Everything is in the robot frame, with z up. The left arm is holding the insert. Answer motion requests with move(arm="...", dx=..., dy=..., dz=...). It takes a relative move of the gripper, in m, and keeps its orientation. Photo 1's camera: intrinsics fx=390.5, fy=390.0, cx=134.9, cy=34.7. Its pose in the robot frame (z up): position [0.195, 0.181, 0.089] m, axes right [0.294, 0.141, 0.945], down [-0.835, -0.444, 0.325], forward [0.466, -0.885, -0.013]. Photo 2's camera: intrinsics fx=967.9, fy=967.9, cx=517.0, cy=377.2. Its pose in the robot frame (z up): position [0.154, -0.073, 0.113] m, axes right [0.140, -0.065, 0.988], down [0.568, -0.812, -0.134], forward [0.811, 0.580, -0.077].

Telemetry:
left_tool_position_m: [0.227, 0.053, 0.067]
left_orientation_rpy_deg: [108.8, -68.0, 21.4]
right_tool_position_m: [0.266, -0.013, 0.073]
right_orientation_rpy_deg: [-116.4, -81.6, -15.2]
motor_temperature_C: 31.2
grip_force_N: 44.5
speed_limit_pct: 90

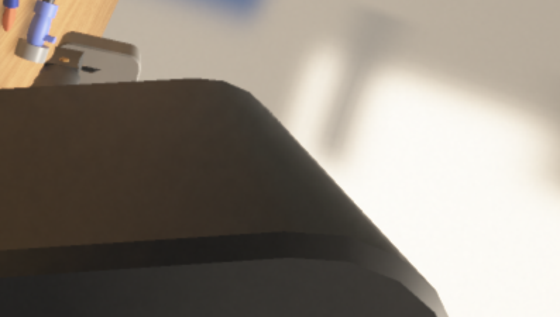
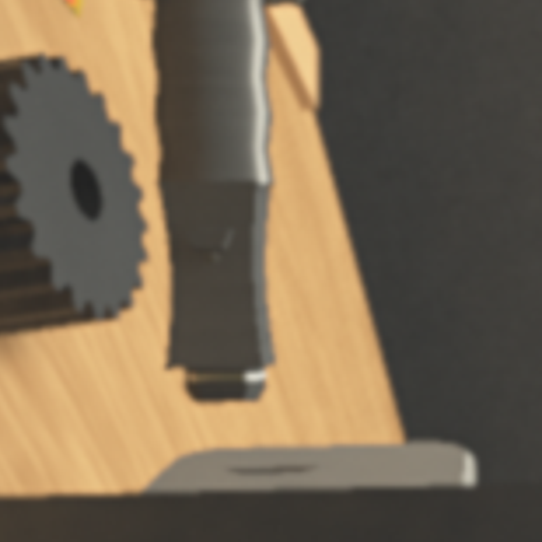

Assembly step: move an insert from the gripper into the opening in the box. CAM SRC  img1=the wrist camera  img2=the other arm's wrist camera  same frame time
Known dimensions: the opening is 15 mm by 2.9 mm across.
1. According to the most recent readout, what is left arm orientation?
[108.8, -68.0, 21.4]
